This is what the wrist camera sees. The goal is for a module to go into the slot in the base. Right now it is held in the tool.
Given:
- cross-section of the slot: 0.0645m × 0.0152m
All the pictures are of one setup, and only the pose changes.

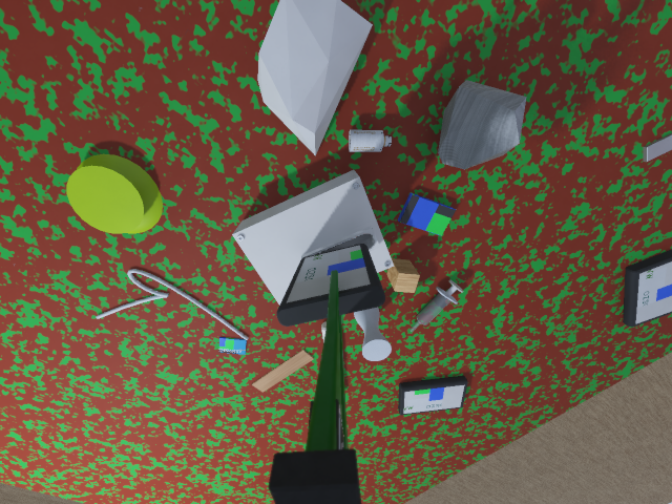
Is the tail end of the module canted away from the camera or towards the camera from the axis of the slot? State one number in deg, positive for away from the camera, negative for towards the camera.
-10.6

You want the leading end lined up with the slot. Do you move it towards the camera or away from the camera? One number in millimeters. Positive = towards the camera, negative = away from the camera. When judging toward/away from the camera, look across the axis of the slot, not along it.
1.7

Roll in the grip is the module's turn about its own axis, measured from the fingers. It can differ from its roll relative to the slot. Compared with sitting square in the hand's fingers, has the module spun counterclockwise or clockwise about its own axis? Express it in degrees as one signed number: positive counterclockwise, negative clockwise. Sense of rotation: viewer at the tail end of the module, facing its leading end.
8.9
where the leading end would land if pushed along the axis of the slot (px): (334, 255)

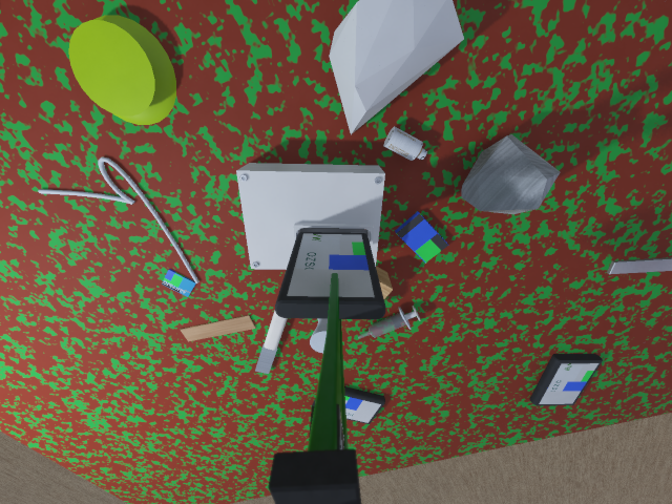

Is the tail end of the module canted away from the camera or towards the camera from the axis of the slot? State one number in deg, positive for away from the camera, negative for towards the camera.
0.1

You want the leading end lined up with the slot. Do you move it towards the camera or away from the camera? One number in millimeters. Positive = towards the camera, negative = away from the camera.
0.4

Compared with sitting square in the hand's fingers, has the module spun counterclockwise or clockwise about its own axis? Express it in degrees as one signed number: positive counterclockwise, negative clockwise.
-6.4
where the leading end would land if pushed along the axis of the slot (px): (332, 237)

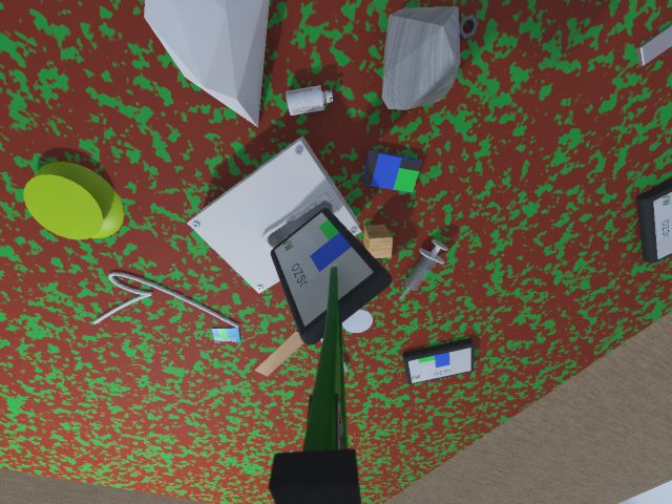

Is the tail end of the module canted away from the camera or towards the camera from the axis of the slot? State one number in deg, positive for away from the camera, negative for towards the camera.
0.7

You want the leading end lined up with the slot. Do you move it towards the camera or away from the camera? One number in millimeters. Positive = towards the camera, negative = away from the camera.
3.2

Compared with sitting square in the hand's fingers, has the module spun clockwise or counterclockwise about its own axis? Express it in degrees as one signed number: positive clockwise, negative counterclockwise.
-29.5
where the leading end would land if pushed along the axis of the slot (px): (301, 229)

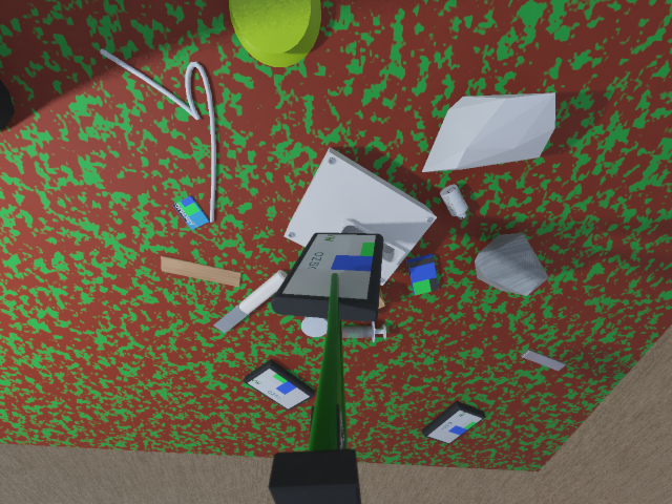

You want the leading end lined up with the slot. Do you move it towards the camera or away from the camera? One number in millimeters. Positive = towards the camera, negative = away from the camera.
-23.7

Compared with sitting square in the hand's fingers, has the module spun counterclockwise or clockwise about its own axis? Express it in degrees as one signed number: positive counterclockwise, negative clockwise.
-1.8
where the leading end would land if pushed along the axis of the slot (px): (346, 227)

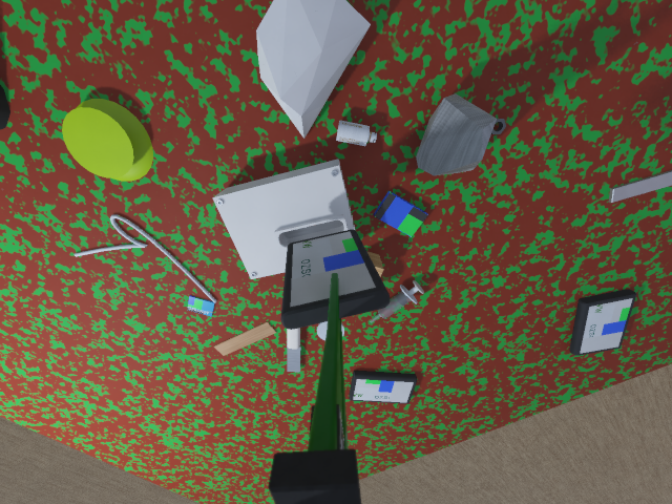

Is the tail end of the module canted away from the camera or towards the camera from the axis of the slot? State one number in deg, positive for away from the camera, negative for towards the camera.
-3.0

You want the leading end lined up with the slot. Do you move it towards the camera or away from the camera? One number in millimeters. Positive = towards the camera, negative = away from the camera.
-4.8

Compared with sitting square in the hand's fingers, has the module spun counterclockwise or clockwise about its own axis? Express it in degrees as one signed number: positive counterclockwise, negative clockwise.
5.1
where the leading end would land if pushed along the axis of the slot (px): (323, 231)

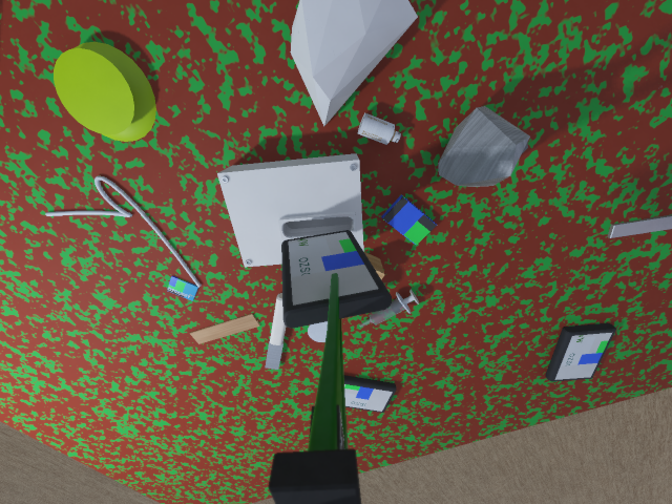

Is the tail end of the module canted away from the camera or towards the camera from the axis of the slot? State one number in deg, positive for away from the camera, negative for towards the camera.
-2.7

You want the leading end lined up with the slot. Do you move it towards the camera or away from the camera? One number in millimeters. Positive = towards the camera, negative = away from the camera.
6.6

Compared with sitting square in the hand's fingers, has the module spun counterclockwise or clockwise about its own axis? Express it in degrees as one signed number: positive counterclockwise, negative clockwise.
0.0
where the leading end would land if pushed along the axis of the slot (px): (318, 234)

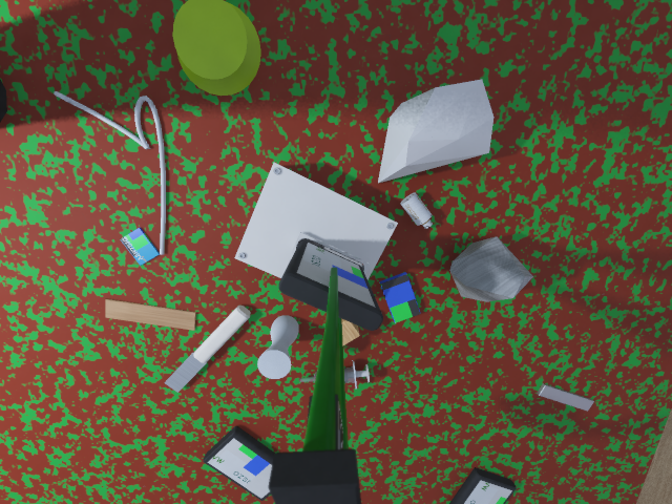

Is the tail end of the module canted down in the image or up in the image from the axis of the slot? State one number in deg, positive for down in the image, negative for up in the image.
0.1

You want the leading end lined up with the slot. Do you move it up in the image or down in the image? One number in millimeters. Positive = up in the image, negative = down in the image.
0.0

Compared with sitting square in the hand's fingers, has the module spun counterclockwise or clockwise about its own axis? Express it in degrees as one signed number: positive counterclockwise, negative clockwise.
-31.5
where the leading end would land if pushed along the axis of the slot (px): (330, 258)
